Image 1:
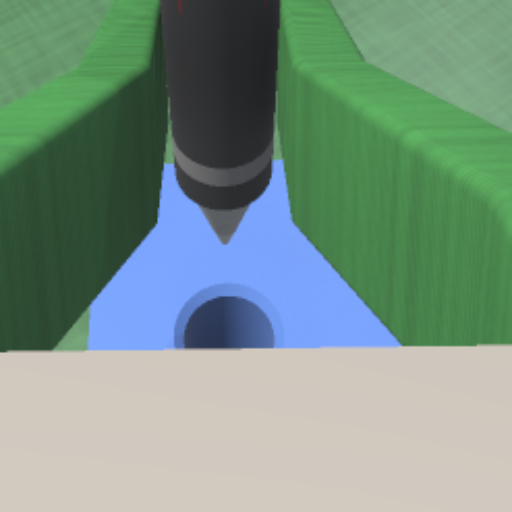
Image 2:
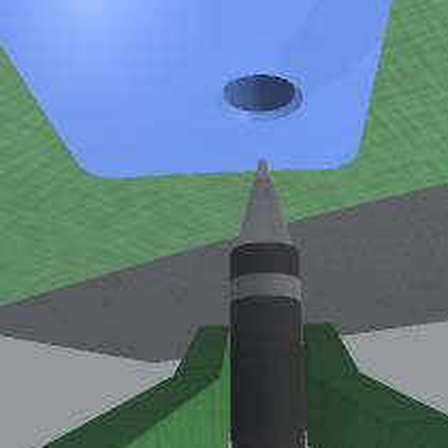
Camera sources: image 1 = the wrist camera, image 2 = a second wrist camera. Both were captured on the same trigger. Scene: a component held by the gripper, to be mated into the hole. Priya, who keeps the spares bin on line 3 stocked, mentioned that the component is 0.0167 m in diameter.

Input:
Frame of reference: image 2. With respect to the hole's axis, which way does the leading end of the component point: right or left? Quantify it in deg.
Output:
0°

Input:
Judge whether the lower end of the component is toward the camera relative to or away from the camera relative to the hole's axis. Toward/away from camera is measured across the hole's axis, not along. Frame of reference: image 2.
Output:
Away

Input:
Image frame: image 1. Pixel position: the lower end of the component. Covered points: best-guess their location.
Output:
[224, 240]

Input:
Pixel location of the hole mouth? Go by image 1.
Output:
[228, 334]

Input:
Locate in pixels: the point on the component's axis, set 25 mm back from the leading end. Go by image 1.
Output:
[223, 168]

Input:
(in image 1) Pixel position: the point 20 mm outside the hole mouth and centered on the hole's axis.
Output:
[228, 285]

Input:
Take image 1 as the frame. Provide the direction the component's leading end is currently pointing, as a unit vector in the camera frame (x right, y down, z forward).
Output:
[0.02, 0.67, 0.74]

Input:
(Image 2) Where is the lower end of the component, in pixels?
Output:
[262, 160]

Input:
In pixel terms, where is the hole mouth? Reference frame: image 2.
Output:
[259, 99]

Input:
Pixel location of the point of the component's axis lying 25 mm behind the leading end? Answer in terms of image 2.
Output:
[264, 253]

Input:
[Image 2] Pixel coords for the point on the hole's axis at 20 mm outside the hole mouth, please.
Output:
[260, 173]

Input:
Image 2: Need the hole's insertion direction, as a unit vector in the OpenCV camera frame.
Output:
[-0.02, -0.98, 0.19]

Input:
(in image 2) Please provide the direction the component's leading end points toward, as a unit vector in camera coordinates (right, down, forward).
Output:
[-0.02, -0.98, 0.19]

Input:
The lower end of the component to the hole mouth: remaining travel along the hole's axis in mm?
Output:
8.9 mm

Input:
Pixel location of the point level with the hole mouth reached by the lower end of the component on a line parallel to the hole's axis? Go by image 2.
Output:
[261, 130]

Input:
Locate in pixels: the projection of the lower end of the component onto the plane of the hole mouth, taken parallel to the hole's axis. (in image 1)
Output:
[225, 262]
